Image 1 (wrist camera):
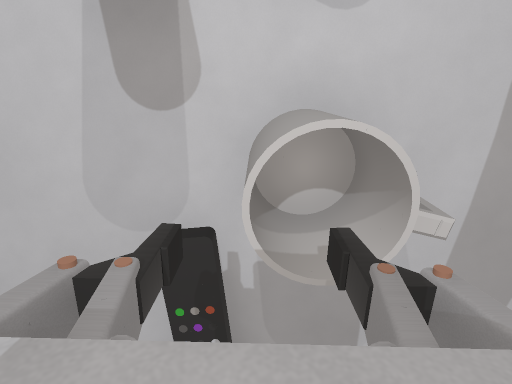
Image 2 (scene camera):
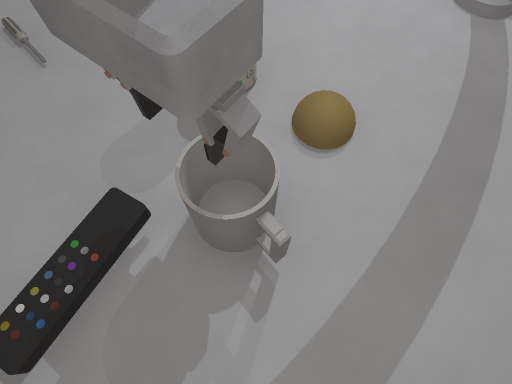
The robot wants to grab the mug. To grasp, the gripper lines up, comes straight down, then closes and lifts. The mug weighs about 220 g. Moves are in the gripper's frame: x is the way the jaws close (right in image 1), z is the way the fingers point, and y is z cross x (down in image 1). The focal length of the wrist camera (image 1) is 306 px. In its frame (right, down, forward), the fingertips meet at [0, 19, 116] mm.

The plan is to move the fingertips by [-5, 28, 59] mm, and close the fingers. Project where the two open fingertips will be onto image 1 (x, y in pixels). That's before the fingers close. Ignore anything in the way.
[199, 237] and [293, 239]

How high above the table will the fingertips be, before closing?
54 mm

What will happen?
A finger hits the mug on the way in.

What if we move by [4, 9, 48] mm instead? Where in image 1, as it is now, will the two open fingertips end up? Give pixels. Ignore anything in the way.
[212, 215] and [315, 218]

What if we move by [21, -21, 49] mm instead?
[244, 160] and [352, 163]

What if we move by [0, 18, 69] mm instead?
[210, 215] and [300, 218]

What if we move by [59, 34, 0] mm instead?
[330, 318] and [464, 322]

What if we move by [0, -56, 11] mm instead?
[182, 84] and [335, 88]

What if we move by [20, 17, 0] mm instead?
[235, 281] and [374, 284]

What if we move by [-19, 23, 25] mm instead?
[158, 260] and [273, 263]

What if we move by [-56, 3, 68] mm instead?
[116, 190] and [209, 193]
